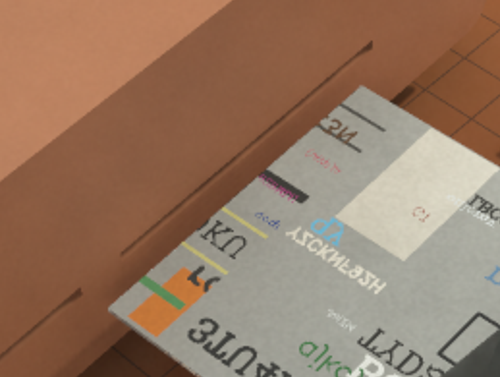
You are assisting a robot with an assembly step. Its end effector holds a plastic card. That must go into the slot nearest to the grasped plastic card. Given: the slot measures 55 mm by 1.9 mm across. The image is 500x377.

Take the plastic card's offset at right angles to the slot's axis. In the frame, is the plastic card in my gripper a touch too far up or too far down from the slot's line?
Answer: down
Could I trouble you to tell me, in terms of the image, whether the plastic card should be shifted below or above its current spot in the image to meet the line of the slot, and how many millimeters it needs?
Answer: Above, 6.9 mm
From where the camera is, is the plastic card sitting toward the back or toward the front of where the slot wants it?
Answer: front
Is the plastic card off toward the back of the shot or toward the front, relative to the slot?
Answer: Toward the front
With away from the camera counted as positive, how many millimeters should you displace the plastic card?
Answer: 2.1 mm
